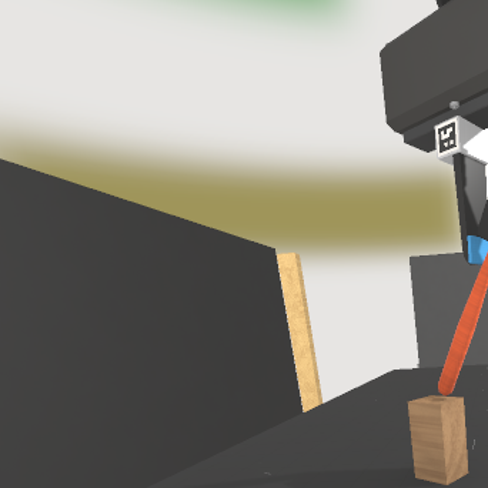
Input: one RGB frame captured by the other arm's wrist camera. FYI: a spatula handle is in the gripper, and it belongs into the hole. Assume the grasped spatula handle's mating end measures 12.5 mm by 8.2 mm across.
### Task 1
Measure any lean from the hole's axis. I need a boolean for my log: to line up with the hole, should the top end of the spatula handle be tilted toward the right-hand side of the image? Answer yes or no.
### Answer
no

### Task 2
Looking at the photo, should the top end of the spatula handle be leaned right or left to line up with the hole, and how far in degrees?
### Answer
Left, 20°

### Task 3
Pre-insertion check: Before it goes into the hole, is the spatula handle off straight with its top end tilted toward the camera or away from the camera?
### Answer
Its top end is tilted 22° toward the camera.

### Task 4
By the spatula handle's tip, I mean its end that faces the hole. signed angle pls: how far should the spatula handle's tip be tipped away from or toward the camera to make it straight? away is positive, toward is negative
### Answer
-22°

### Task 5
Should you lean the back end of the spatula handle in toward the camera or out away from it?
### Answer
away

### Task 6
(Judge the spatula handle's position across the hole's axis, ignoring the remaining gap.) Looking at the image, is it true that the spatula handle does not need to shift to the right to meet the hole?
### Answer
Yes

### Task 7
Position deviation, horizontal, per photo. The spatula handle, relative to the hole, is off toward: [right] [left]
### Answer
Right

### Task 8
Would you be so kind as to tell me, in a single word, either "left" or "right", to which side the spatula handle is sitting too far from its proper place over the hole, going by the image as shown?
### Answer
right
